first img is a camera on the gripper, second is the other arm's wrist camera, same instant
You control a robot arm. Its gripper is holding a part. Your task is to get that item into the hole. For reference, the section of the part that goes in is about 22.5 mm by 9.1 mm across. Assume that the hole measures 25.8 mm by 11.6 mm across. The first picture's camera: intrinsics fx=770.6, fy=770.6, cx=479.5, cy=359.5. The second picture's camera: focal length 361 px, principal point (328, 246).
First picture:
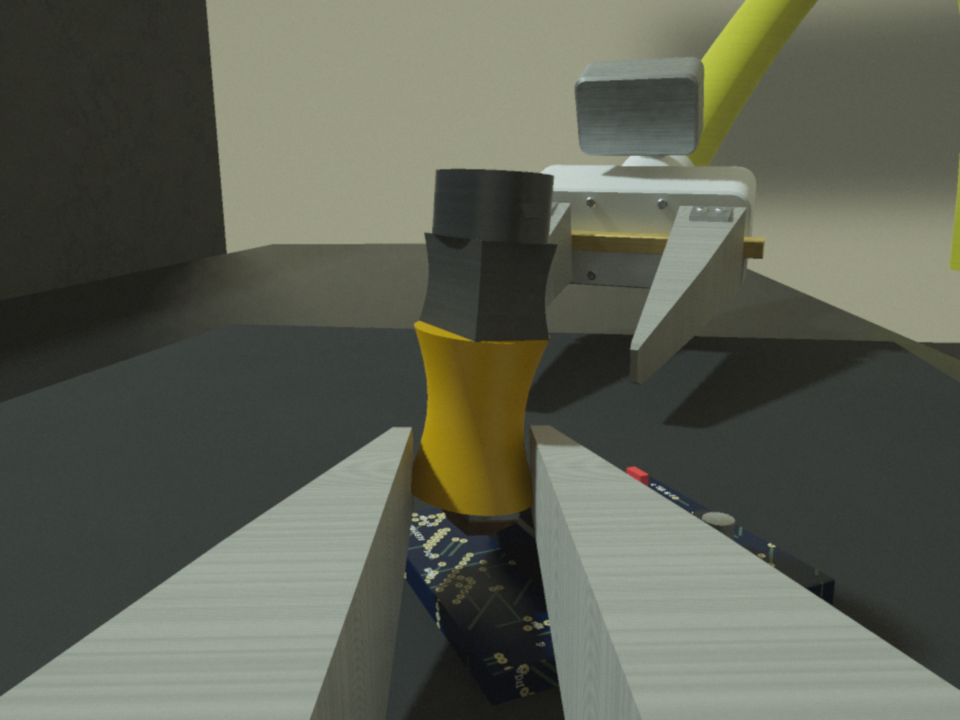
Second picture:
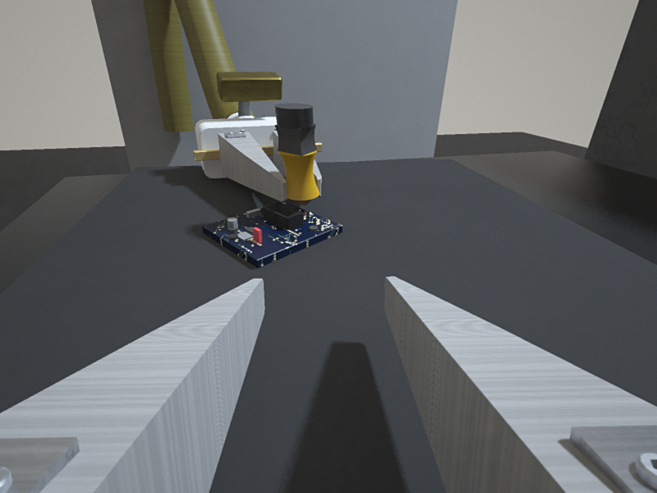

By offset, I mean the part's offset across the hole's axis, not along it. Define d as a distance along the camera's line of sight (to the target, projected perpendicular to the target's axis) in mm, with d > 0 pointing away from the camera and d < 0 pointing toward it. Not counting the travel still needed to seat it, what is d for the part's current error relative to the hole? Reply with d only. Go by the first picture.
-7
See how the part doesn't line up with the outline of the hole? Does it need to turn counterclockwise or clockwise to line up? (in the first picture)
clockwise
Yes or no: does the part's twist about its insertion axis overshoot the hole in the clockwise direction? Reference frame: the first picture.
No
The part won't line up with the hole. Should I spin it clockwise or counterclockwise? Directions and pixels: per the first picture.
Spin it 5° clockwise.
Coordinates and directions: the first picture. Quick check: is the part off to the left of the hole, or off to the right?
It's off to the left.
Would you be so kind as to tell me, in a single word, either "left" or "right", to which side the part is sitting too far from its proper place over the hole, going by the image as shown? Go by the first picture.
left
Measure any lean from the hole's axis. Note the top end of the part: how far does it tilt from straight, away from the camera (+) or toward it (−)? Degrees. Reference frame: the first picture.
2°
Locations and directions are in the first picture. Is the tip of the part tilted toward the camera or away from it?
toward
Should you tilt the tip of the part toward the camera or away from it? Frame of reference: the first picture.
away
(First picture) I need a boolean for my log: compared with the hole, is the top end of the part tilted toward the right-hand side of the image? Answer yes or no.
yes
